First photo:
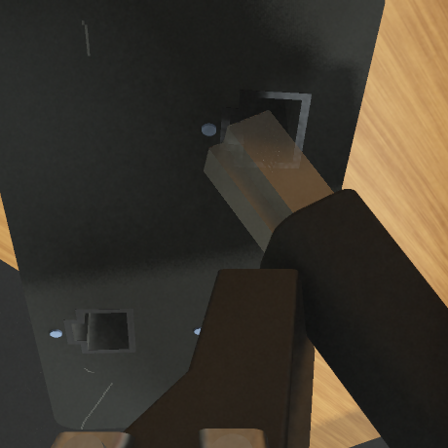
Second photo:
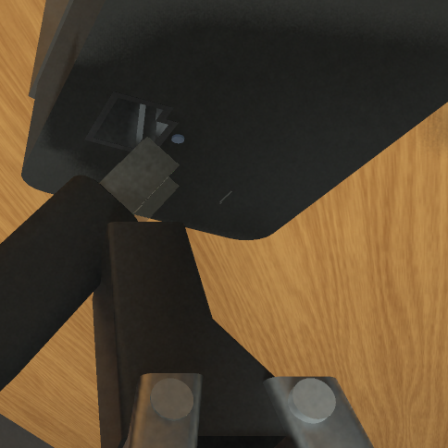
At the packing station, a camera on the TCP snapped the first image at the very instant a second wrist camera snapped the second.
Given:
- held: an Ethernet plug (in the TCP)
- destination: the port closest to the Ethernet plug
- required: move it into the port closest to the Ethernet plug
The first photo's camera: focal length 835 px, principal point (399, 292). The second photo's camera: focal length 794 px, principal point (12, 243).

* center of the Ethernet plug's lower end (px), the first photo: (239, 144)
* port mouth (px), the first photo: (271, 131)
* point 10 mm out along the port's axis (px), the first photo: (276, 183)
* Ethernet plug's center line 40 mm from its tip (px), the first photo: (420, 381)
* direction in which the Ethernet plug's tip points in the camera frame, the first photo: [-0.60, -0.78, 0.19]
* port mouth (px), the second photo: (126, 124)
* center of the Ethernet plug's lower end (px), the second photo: (146, 170)
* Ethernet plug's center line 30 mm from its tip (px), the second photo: (36, 281)
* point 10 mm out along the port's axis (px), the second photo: (120, 178)
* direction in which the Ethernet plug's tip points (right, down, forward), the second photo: [0.60, -0.56, 0.57]
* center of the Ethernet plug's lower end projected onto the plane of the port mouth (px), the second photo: (149, 140)
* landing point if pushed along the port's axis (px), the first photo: (237, 115)
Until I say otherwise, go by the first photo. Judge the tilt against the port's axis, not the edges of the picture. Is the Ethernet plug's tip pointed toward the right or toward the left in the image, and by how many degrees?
Toward the left, 30°
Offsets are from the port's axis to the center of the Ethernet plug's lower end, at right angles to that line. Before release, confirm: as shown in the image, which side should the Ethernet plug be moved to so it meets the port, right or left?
Right
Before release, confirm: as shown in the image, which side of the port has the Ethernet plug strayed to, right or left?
Left
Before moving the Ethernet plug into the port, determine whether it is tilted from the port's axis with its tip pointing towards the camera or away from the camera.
towards
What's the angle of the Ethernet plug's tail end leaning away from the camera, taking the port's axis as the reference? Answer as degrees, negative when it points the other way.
16
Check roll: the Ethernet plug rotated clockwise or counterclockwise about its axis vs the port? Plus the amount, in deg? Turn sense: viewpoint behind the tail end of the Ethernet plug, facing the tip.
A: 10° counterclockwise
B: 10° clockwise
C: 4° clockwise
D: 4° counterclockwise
C
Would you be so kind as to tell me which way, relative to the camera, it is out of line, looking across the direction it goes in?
Toward the camera
